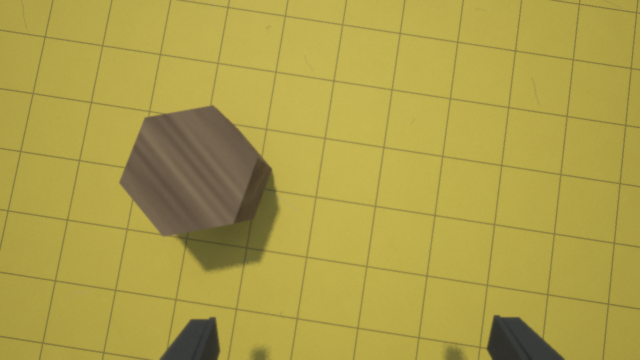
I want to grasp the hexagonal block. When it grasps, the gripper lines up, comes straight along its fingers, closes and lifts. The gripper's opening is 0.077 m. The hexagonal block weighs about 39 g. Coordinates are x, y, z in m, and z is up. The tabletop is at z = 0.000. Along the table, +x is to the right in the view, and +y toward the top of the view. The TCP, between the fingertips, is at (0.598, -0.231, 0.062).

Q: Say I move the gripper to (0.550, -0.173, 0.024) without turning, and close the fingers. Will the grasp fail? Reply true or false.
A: false

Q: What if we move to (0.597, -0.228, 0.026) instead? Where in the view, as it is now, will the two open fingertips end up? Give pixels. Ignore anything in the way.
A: (244, 291) and (444, 290)

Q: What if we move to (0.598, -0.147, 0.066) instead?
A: (220, 38) and (486, 37)
